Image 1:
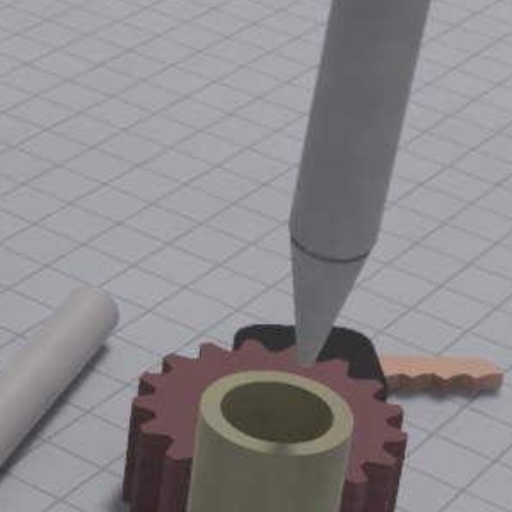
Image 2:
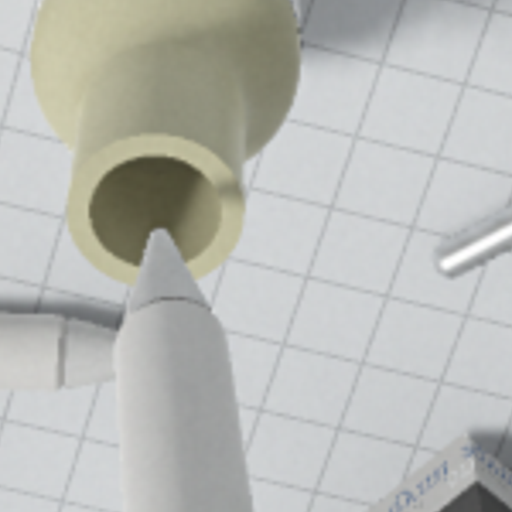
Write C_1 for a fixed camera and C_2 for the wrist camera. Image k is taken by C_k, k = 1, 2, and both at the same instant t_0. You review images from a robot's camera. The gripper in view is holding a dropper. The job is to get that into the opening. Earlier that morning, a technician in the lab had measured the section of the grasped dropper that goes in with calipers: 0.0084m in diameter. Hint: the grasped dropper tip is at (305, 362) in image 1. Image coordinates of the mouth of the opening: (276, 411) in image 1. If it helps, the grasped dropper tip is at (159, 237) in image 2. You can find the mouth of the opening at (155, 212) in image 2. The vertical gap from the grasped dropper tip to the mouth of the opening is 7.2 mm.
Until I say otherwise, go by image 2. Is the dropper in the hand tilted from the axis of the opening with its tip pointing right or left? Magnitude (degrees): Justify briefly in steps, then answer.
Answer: Tip at (159, 237)
30 mm back along its center line: (182, 457)
If it were straight, that would be at (144, 479)
The difference has a component of 36.8 px right
At about 13.77 px/mm, that's 36.8 / 13.77 = 2.7 mm
Its tail end leans asin(2.7 / 30) = 5° that way, so its tip points left
Final answer: 5° left
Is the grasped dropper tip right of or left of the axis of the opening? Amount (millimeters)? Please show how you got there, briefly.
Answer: Tip at (159, 237), opening at (155, 212)
Gap along the axis ≈ 7.2 mm
Pushed straight in, it lands at (162, 190)
Its miss has a component of 5.7 px right
Scale that way ≈ 10.99 px/mm
Offset = 5.7 / 10.99 = 0.5 mm
Final answer: 0.5 mm right
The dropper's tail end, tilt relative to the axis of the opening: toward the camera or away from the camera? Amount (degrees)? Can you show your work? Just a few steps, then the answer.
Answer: If it were straight, the dropper would be seen about 35° from end-on
It's seen about 31° from end-on
Its tail end leans 35 - 31 = 4° toward the camera, so its tip points away from the camera
Final answer: 4° toward
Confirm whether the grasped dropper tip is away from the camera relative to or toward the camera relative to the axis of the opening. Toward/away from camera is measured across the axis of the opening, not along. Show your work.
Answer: Image 2: tip at (159, 237), opening at (155, 212)
Image 1: tip at (305, 362), opening at (276, 411)
Let g be the gap along the axis, d the offset away from image 2's camera, and s the offset to the right in image 2
s ≈ 0.5 mm
In image 2 it looks 2.1 mm out along the axis: 0.56 g + 0.83 d = 2.1
In image 1 it looks 5.5 mm out along the axis: 0.85 g + 0.14 d - 0.51 s = 5.5
Solving: g = 7.1 mm, d = -2.3 mm
Final answer: Toward
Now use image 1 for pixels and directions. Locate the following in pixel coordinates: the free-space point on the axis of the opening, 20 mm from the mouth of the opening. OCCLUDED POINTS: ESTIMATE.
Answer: (301, 247)
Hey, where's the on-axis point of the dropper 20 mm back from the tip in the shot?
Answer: (338, 204)
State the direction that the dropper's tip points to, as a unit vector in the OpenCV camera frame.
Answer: [-0.11, 0.81, 0.57]
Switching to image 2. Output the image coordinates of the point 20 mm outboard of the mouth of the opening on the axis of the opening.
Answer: (145, 354)
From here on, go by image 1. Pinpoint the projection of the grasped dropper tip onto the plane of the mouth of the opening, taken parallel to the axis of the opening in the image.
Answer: (296, 420)
